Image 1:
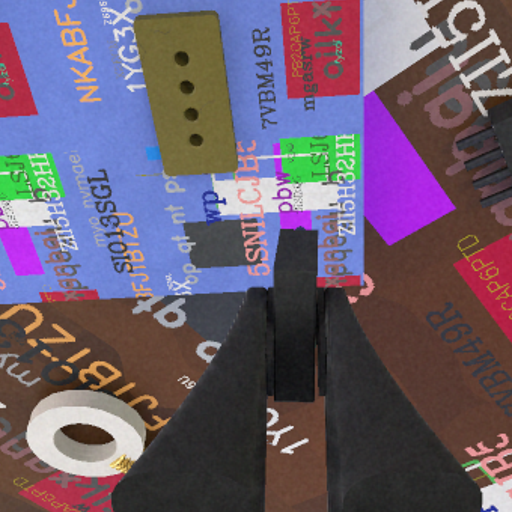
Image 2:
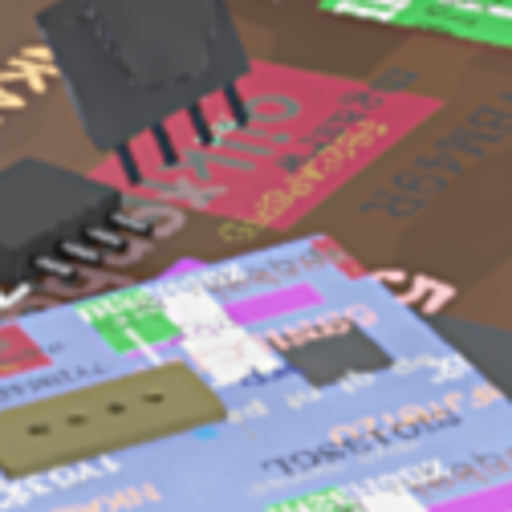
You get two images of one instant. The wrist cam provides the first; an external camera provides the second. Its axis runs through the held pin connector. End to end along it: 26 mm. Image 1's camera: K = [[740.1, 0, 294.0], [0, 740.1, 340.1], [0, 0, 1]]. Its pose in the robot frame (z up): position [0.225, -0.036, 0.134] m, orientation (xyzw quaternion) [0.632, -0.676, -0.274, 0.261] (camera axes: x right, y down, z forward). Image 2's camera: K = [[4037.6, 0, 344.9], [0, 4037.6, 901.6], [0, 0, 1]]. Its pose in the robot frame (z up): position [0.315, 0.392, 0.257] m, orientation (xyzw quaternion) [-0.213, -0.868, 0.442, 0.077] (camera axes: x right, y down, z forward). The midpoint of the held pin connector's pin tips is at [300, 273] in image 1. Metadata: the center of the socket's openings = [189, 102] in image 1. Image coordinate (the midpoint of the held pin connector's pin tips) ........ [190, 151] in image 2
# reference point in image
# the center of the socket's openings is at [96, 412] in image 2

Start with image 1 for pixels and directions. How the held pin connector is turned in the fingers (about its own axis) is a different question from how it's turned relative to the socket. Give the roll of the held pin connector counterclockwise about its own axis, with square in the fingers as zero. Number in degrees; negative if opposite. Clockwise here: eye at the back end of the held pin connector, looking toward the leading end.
0
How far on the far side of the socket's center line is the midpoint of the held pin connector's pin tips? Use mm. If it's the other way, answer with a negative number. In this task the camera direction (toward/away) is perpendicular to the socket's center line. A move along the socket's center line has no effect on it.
19
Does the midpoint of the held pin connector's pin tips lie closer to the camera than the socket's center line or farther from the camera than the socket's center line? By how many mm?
19 mm farther
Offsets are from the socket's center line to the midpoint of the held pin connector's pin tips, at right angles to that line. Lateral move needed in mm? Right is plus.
-22 mm
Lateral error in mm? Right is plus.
22 mm
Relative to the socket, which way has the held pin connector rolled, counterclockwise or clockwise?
clockwise
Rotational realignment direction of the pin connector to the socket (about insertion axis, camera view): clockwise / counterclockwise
counterclockwise
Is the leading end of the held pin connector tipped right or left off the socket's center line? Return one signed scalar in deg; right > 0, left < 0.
4
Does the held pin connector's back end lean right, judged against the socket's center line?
no
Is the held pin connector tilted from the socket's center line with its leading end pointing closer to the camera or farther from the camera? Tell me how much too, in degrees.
17° farther
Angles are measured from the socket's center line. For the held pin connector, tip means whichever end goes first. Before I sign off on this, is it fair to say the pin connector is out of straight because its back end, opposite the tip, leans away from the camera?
No
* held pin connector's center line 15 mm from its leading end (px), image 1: [297, 309]
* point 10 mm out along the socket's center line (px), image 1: [183, 130]
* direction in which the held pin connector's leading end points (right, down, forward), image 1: [0.04, -0.45, 0.89]
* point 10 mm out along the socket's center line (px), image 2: [89, 340]
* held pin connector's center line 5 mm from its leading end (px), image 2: [176, 120]
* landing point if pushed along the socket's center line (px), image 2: [203, 305]
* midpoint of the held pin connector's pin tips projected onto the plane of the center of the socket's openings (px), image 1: [298, 203]
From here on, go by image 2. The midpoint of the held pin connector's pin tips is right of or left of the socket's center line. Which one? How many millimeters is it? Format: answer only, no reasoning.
14 mm right
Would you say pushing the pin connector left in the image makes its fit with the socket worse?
No
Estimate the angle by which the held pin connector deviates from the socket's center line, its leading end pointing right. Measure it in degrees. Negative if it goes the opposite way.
16
